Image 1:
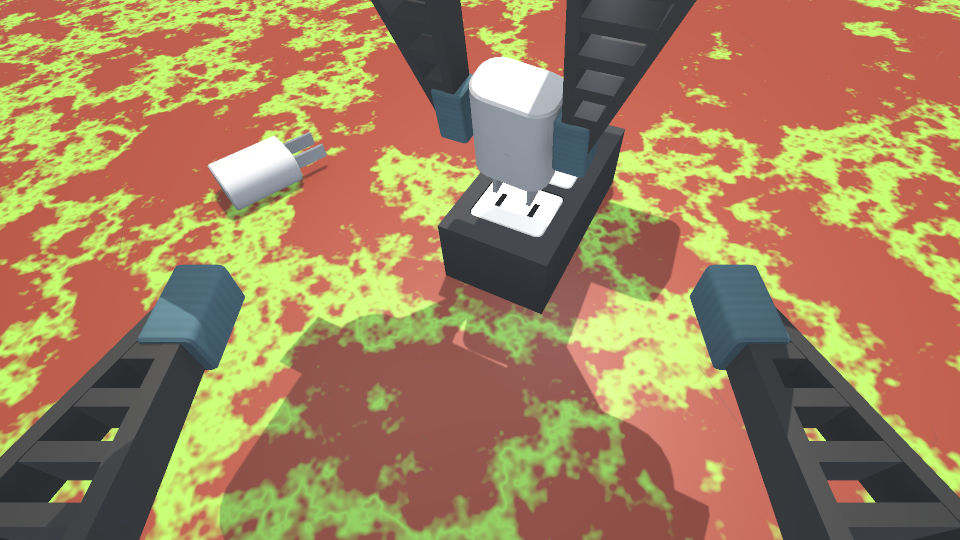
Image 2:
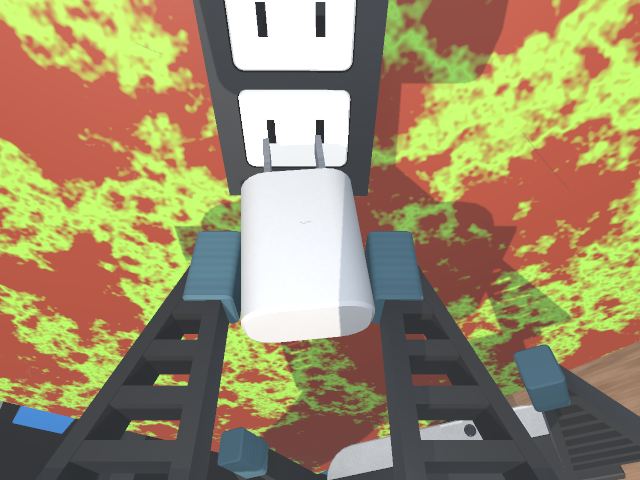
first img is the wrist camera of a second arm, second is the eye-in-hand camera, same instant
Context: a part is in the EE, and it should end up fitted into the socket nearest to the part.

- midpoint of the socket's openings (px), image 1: x=517, y=205
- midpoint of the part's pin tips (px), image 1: x=515, y=192
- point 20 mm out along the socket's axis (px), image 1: x=518, y=159
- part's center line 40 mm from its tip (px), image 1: x=517, y=107
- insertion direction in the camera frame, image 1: [0.04, 0.62, 0.79]
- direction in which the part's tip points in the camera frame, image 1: [0.05, 0.41, 0.91]
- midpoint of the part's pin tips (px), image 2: x=292, y=145
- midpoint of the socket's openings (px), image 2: x=295, y=131
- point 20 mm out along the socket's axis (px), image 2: x=292, y=176
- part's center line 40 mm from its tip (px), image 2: x=305, y=287
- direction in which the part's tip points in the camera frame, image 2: [-0.10, -0.83, 0.54]
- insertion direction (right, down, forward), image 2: [0.00, -0.70, 0.71]
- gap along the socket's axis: 5.9 mm
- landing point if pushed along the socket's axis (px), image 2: x=293, y=133
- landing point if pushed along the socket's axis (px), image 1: x=515, y=205
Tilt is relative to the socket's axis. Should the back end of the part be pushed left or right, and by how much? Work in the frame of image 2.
Left, 7°
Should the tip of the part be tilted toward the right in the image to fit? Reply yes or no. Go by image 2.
yes
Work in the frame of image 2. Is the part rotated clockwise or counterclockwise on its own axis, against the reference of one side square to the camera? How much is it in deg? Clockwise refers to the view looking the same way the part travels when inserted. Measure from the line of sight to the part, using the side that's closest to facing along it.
clockwise, 1°
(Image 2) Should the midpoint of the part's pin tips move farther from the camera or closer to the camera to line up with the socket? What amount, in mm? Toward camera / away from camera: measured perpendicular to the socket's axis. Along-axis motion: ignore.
closer, 0.4 mm
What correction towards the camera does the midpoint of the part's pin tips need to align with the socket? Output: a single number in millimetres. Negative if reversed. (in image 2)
0.4
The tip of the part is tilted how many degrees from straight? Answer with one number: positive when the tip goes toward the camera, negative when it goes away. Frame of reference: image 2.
+12°
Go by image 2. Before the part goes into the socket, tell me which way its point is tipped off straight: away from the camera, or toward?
Toward
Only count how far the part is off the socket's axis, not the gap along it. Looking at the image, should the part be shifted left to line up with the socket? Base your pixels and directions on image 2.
No
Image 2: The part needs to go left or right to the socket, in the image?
Right
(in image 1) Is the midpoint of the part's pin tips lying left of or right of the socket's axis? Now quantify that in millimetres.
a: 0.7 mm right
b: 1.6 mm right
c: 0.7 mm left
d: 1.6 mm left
c
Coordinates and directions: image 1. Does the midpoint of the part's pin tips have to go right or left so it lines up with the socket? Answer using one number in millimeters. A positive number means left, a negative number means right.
-0.7
